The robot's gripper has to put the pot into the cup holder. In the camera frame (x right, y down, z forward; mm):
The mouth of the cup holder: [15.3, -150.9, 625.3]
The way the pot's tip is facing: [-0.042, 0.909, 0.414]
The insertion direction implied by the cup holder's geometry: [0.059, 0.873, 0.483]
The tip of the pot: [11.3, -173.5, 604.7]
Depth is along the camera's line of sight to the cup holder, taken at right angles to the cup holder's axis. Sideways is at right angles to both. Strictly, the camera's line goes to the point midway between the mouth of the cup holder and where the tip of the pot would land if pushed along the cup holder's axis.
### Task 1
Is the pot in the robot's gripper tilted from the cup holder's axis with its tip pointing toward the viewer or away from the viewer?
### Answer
toward
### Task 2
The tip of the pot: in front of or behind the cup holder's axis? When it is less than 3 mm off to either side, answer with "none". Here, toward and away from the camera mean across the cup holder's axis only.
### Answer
in front
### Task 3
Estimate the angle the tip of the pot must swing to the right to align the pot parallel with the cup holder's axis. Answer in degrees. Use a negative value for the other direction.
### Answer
6
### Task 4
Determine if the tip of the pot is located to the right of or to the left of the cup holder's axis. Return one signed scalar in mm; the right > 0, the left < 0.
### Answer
-2.2
